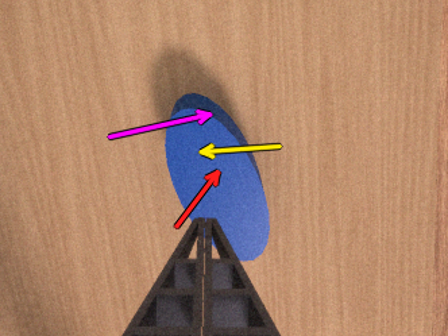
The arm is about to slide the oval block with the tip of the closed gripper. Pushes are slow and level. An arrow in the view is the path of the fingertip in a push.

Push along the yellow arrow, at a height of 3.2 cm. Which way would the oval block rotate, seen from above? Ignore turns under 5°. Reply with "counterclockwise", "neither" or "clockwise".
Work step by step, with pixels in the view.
The push goes from (279, 146) to (201, 151).
In the view, it goes mostly left.
The center of mass is at (218, 176). Projected to the push's height, it's at (218, 183).
The push's line passes above the center of mass.
Pushing left, above the center of mass, turns it counterclockwise.
Answer: counterclockwise
